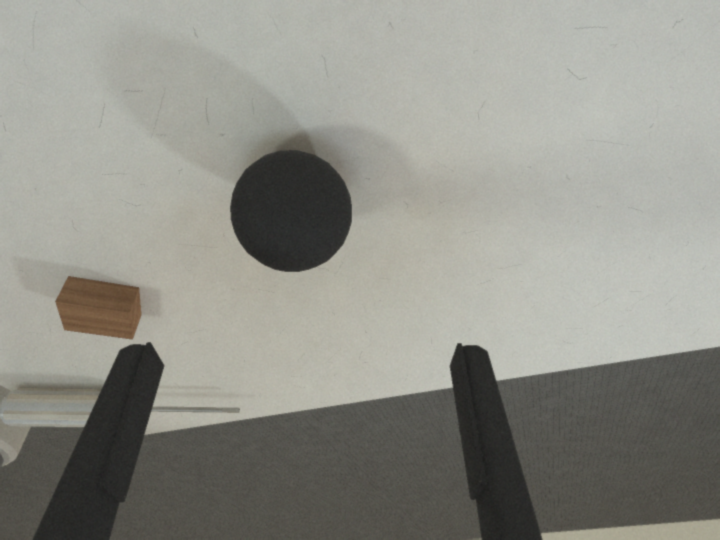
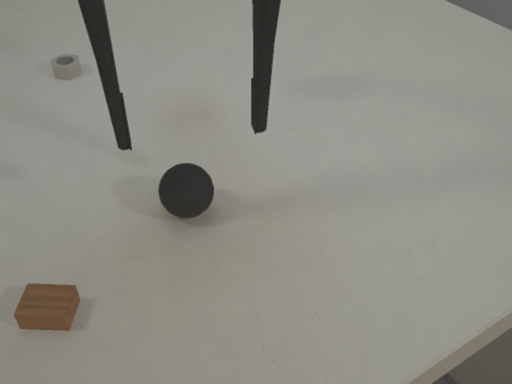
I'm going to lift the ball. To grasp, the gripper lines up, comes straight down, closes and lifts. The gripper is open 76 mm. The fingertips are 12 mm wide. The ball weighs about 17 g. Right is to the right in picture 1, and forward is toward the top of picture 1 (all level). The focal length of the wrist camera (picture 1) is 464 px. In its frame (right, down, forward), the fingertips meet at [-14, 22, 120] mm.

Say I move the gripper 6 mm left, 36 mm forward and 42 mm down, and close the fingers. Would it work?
No.

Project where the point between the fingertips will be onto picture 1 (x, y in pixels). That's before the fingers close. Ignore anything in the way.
[282, 140]

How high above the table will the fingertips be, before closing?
25 mm

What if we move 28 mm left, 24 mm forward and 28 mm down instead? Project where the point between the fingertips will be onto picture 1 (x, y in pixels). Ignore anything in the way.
[197, 210]

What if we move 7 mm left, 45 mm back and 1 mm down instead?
[299, 421]

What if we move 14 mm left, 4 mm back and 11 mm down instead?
[261, 327]

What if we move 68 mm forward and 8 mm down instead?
[273, 91]

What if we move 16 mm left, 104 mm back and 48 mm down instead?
[298, 378]

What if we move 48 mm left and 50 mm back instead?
[179, 430]
